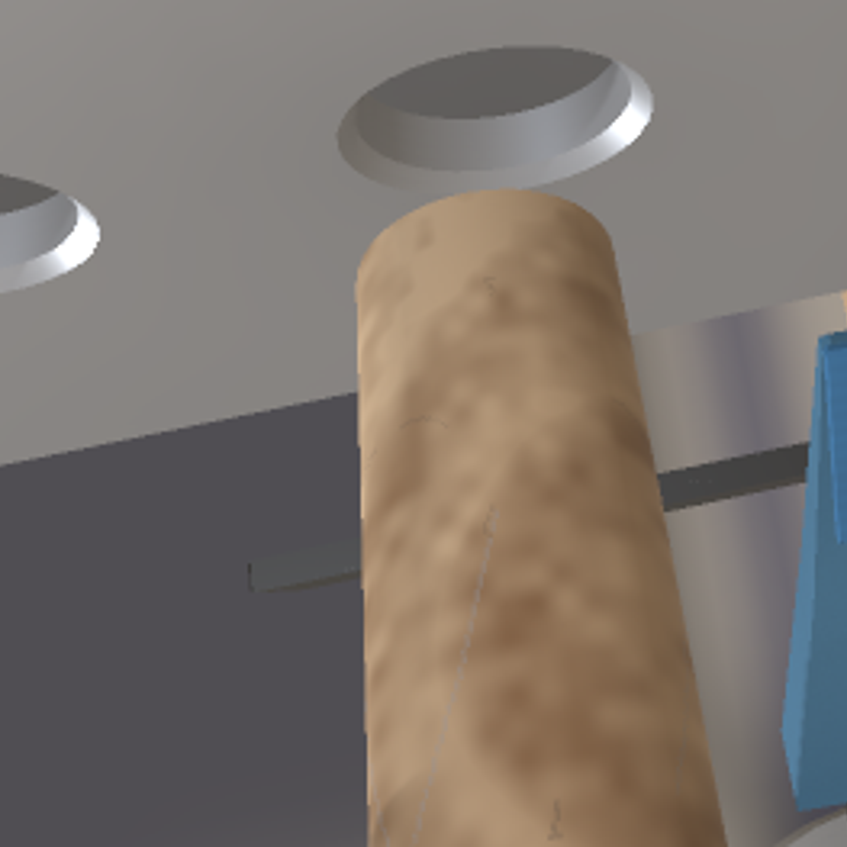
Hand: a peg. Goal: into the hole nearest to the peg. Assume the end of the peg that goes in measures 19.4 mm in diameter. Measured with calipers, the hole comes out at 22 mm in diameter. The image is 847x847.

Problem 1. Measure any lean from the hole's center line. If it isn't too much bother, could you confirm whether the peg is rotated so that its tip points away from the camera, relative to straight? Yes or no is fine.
Yes
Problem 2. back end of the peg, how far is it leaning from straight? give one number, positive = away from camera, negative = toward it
-16°
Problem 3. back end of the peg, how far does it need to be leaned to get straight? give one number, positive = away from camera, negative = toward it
+16°
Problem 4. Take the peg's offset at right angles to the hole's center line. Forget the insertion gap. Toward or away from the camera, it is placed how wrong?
Too far away from the camera
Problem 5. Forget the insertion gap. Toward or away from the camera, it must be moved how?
Toward the camera
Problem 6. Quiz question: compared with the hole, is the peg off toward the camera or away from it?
Away from it
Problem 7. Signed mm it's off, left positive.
2.1 mm
